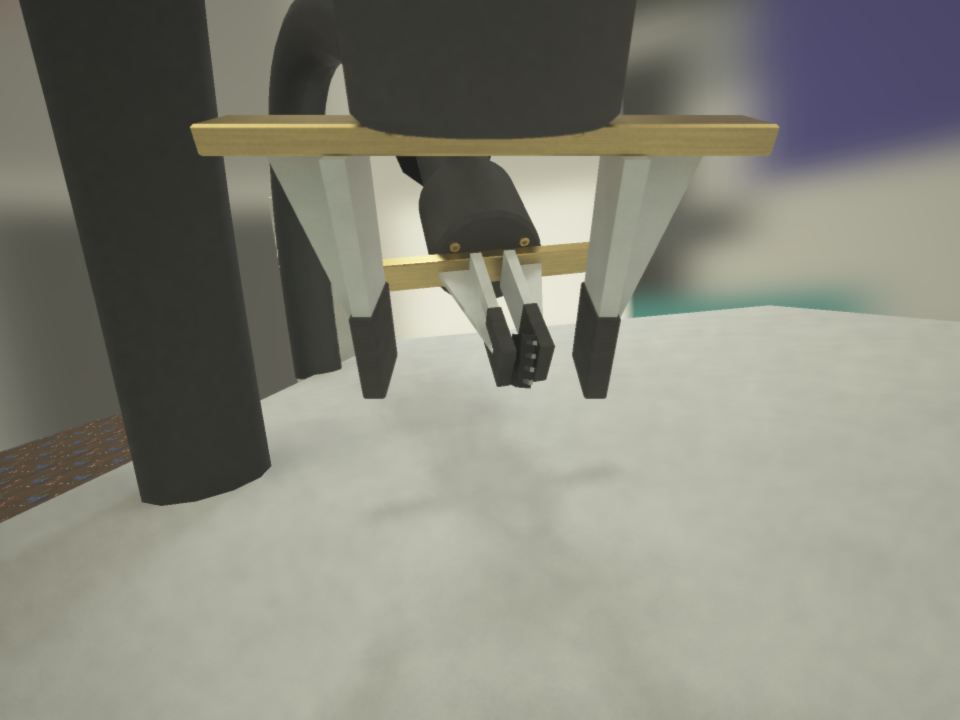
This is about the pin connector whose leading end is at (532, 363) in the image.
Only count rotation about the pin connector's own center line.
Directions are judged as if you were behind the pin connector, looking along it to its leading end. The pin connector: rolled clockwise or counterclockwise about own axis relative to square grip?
counterclockwise

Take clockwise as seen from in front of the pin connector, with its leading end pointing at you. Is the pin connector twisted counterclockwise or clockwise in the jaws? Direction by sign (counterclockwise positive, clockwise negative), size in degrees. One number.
-13
